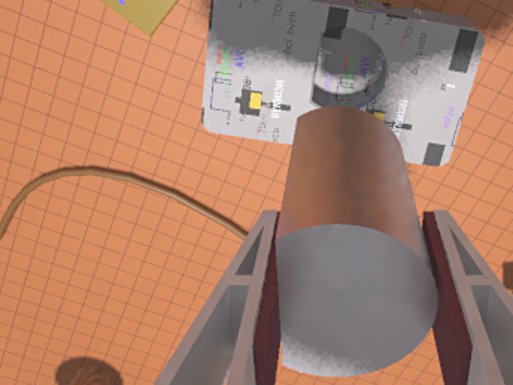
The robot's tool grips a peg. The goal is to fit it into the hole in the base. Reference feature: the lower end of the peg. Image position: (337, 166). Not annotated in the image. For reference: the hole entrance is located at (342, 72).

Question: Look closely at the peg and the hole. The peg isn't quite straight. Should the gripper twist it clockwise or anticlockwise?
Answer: clockwise

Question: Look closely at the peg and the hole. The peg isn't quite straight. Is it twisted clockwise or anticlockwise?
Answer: anticlockwise

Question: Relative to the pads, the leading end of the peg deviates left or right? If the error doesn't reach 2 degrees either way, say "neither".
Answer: neither

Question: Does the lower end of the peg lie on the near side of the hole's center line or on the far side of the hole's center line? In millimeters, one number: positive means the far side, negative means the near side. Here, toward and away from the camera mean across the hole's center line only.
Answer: 0.3

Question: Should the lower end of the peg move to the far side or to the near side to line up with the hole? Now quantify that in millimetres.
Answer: near side, 0.3 mm

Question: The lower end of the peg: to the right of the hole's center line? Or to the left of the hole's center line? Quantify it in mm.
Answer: left, 2.1 mm

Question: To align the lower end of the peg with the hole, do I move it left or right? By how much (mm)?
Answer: right, 2.1 mm

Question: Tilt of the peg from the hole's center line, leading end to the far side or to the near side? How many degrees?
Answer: 0 degrees

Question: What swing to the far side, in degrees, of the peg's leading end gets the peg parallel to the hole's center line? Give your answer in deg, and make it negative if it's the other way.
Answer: 0
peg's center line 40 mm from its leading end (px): (336, 275)
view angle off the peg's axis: 34 degrees
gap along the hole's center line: 72.1 mm
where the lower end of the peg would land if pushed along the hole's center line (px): (337, 73)
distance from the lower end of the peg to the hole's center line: 2.1 mm
